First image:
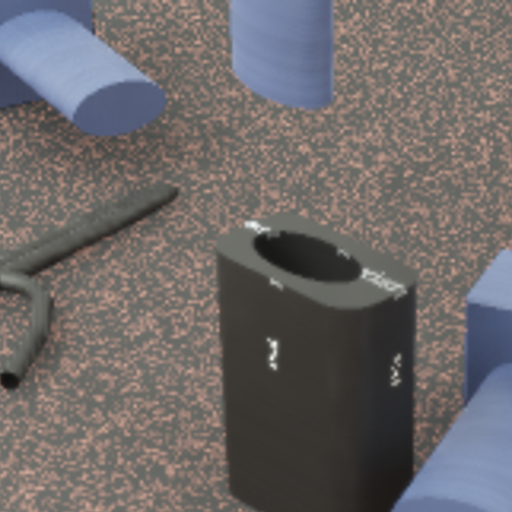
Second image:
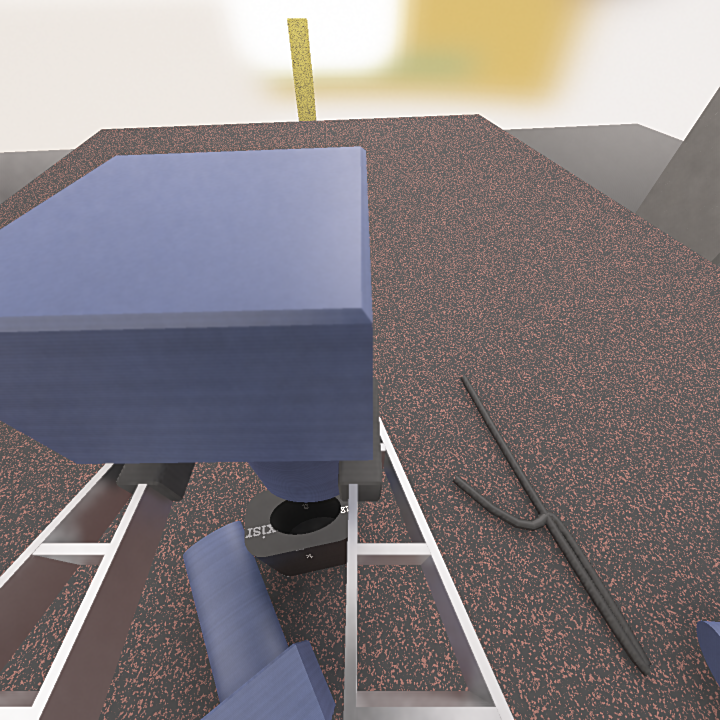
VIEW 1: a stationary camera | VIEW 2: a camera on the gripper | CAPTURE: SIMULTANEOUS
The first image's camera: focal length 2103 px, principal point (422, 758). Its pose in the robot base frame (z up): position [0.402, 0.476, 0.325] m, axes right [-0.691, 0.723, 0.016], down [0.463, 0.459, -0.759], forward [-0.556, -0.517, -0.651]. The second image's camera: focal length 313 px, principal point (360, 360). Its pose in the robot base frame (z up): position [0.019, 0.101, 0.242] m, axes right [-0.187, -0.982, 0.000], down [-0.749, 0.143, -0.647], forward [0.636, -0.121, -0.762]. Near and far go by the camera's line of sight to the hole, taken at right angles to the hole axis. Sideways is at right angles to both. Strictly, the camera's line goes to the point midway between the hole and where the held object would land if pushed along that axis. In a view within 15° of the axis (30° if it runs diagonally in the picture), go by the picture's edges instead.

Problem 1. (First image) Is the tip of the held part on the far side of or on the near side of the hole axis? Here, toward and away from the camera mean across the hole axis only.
Far side
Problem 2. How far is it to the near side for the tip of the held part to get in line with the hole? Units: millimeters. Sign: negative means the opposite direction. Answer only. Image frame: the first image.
5.0
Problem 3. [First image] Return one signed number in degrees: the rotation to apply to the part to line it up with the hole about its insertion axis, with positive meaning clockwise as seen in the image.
-10.8
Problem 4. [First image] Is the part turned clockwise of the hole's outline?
Yes.
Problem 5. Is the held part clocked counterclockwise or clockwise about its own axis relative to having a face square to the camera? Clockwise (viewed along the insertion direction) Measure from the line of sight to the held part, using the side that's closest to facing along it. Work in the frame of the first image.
Counterclockwise
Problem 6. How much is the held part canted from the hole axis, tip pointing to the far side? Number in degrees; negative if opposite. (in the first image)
1.9
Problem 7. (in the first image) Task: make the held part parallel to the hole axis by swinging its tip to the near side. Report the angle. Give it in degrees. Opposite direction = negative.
1.9
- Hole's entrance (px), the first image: (306, 256)
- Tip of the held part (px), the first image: (282, 80)
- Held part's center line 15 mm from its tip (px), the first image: (281, 19)
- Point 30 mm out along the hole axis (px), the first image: (304, 145)
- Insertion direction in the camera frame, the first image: [-0.02, 0.76, 0.65]
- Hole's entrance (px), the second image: (305, 512)
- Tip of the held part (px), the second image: (308, 477)
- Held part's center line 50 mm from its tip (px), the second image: (280, 409)
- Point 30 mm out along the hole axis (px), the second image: (296, 493)
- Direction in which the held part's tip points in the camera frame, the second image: [0.03, 0.65, 0.76]
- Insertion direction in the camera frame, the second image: [0.00, 0.65, 0.76]
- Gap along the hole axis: 44.5 mm
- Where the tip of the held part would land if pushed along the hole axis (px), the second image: (319, 509)
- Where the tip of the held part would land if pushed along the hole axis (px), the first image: (287, 247)
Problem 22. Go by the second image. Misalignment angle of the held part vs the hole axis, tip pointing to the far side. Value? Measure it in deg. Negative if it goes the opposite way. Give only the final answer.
-1.4
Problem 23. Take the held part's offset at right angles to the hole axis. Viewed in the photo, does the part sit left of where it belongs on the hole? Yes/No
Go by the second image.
No
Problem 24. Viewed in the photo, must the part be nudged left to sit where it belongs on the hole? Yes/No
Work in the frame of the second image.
Yes
